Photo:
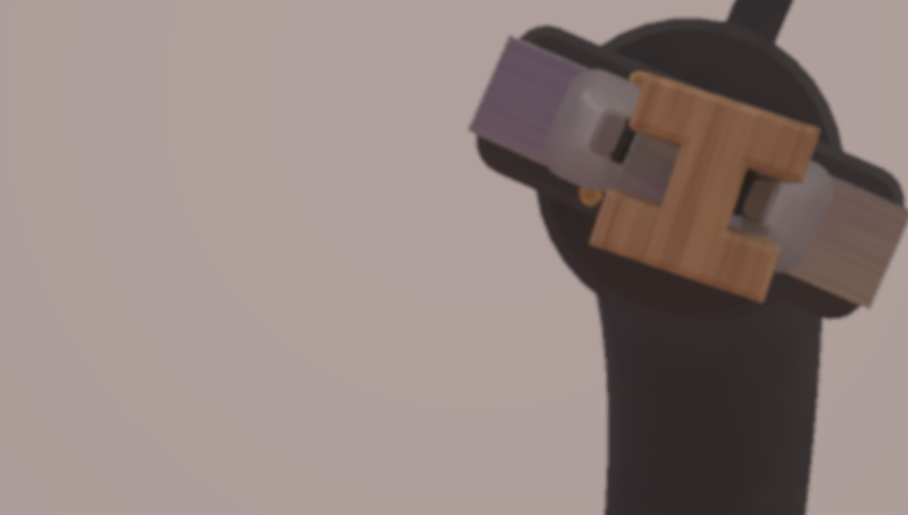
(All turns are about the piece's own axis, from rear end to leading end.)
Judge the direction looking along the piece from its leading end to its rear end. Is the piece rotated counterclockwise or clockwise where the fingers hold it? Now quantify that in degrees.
5.4° counterclockwise
